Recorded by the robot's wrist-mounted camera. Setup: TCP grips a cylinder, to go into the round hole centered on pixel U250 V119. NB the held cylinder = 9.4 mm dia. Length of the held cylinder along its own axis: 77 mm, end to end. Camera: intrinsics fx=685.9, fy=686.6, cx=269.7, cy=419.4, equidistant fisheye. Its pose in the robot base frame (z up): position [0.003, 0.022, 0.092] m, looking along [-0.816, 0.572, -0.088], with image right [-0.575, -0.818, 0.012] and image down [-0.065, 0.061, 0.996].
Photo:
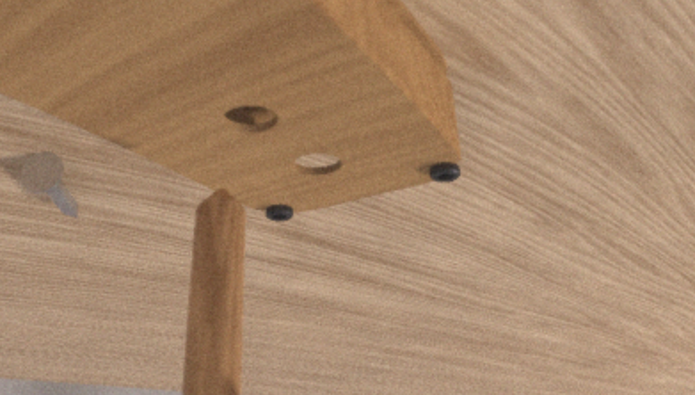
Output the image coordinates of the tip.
[222, 191]

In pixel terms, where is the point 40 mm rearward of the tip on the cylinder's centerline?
[212, 376]

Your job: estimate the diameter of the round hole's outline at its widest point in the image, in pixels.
56 px

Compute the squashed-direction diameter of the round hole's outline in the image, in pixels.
27 px

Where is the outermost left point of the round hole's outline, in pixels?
[222, 119]

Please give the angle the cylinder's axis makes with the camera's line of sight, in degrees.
47°

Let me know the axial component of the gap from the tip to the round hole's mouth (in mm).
11.9 mm

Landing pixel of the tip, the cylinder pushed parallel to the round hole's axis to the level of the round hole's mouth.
[222, 138]

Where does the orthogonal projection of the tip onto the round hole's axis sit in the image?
[250, 175]

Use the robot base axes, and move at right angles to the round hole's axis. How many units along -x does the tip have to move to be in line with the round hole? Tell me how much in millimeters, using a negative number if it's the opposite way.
-2.6

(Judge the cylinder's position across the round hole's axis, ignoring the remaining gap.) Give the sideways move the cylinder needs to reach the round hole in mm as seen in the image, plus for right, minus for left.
+5.3 mm

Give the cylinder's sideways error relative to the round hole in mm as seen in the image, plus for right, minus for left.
-5.3 mm

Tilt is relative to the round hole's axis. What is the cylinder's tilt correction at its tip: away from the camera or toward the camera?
The tip needs 19° toward the camera.

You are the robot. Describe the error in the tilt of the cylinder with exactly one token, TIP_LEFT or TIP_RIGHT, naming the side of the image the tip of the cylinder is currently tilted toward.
TIP_RIGHT

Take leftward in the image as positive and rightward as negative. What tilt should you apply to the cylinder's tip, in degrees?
2°

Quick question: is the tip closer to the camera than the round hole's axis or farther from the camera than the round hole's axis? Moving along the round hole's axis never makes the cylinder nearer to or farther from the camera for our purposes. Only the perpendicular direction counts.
Farther

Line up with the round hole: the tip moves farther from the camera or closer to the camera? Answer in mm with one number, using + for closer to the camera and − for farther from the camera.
7.4

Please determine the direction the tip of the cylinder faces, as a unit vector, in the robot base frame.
[-0.27, 0.17, -0.95]

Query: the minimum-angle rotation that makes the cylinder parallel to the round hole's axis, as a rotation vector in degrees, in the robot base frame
[-10, -16, 0]

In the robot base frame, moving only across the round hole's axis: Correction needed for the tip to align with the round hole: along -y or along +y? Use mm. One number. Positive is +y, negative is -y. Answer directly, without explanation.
-8.7
